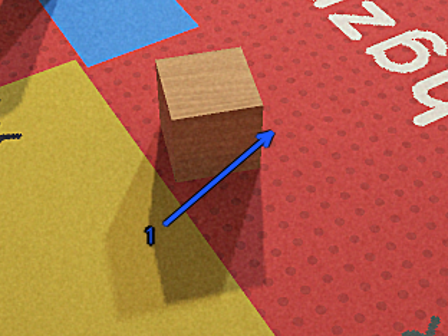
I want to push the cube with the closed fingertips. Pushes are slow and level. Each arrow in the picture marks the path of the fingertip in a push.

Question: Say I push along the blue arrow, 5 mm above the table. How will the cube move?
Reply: It slides, and turns counterclockwise by about 25° (seen from above).
